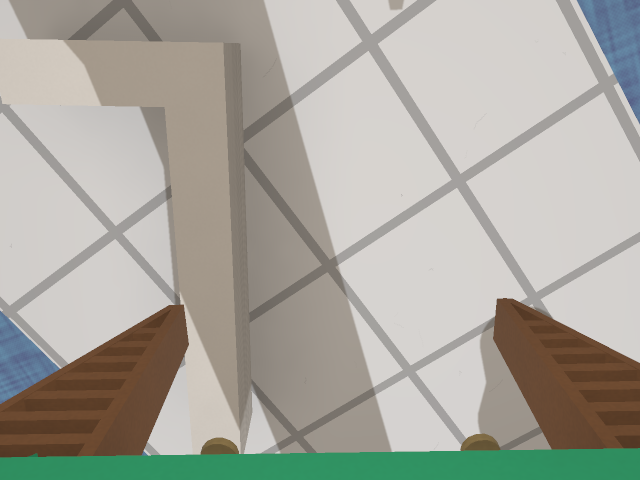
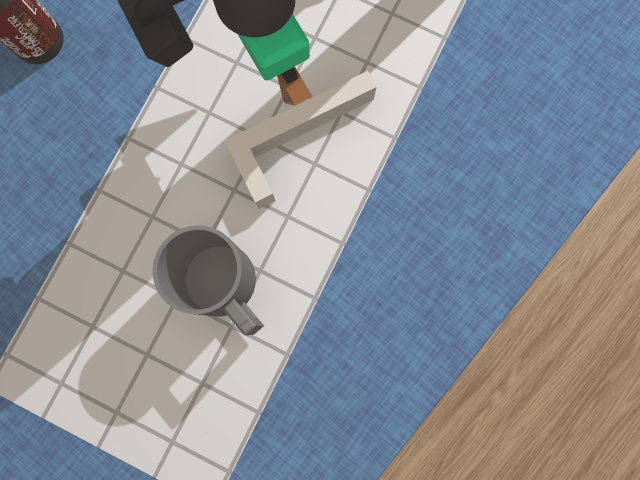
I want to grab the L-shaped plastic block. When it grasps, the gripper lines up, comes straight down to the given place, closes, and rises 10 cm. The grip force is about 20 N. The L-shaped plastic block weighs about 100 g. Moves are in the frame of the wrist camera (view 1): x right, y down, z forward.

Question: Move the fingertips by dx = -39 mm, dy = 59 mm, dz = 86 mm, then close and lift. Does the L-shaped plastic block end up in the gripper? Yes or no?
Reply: Yes
